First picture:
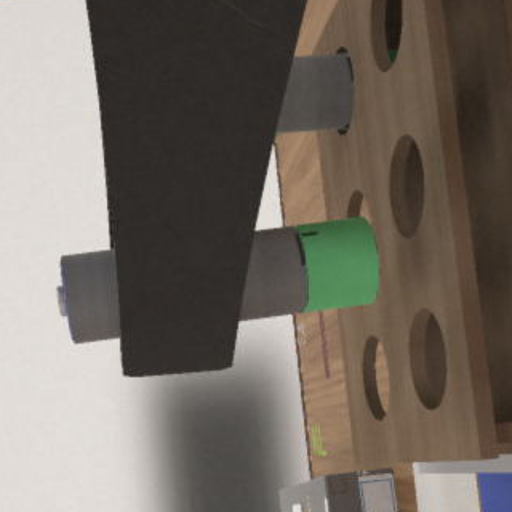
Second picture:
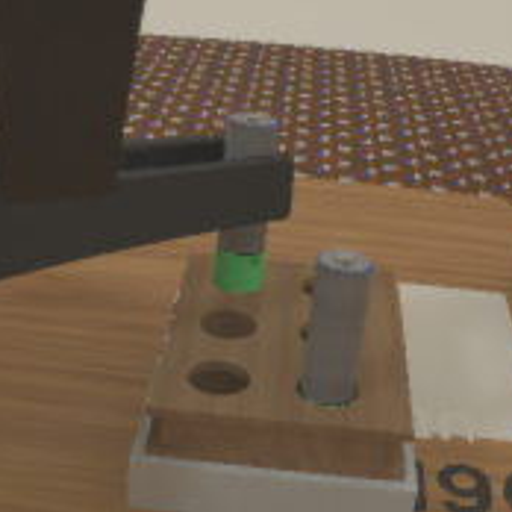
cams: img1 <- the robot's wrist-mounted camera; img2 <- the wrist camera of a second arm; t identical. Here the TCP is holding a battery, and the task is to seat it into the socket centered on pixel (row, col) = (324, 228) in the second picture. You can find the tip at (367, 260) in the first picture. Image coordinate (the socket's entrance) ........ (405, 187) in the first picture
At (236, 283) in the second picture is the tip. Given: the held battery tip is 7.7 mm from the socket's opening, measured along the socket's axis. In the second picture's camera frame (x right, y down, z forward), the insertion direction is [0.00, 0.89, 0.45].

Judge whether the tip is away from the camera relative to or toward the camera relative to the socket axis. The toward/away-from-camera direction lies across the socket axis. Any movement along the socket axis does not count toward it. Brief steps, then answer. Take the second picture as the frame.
The second picture: tip at (236, 283), socket at (228, 324)
The first picture: tip at (367, 260), socket at (405, 187)
Let g be the gap along the axis, d the offset away from the second picture's camera, and s the offset to the right in the second picture
s ≈ 1.5 mm
In the second picture it looks 12.3 mm out along the axis: 0.87 g + 0.49 d = 12.3
In the first picture it looks 11.3 mm across the axis (down is positive): 0.95 d + 0.33 s = 11.3
Solving: g = 7.7 mm, d = 11.4 mm
Final answer: Away

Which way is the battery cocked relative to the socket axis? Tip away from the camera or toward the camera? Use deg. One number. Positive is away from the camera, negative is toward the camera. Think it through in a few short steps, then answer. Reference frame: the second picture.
If it were straight, the battery would be seen about 63° from end-on
It's seen about 65° from end-on
Its rear end leans 65 - 63 = 2° away from the camera, so its tip points toward the camera
Final answer: -2

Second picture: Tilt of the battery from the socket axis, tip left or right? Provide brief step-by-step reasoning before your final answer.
Tip at (236, 283)
50 mm back along its center line: (253, 119)
If it were straight, that would be at (247, 121)
The difference has a component of 5.3 px right
At about 3.62 px/mm, that's 5.3 / 3.62 = 1.5 mm
Its rear end leans asin(1.5 / 50) = 2° that way, so its tip points left
Final answer: Left
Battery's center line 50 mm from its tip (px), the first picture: (66, 300)
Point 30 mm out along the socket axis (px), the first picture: (228, 200)
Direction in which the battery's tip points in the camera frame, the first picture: [0.99, -0.14, 0.08]
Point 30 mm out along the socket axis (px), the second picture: (235, 229)
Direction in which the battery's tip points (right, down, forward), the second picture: [-0.03, 0.91, 0.41]
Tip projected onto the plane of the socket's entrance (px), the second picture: (234, 305)
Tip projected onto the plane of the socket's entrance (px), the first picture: (412, 256)
